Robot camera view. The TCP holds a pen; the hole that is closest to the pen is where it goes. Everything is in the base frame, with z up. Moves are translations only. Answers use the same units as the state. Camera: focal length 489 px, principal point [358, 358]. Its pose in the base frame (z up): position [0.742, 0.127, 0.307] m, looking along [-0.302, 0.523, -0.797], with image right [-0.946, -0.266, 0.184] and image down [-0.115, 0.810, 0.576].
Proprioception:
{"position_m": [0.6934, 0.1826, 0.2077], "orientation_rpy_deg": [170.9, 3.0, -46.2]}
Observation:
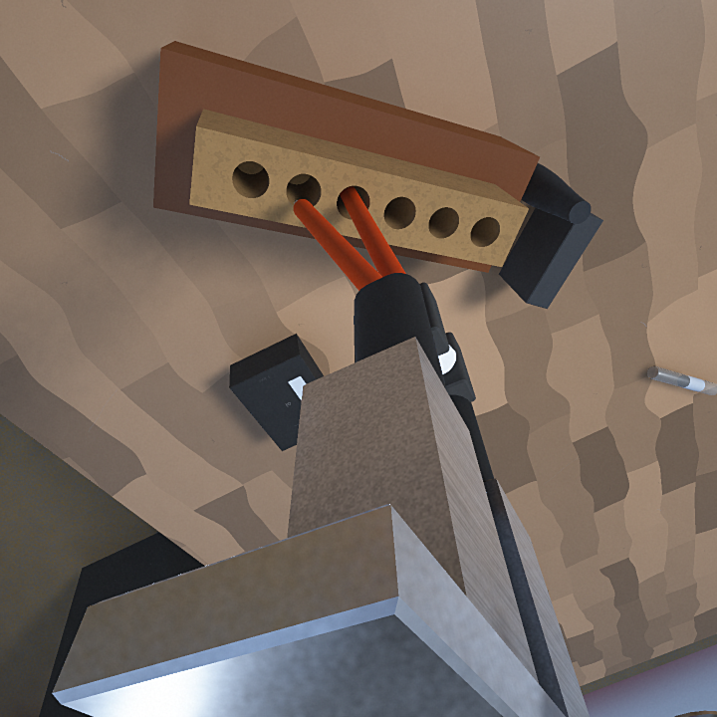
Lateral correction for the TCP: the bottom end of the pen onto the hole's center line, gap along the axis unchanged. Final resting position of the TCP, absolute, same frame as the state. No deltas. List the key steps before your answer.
Now at [0.6934, 0.1826, 0.2077]
Move by [-0.0028, -0.0045, 0.0000]
x: 0.6934 - 0.0028 = 0.6906
y: 0.1826 - 0.0045 = 0.1781
z: 0.2077 + 0.0000 = 0.2077
Answer: [0.6906, 0.1781, 0.2077]
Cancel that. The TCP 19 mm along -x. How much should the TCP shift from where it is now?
[-0.0190, 0.0000, 0.0000]
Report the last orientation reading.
[170.9, 3.0, -46.2]
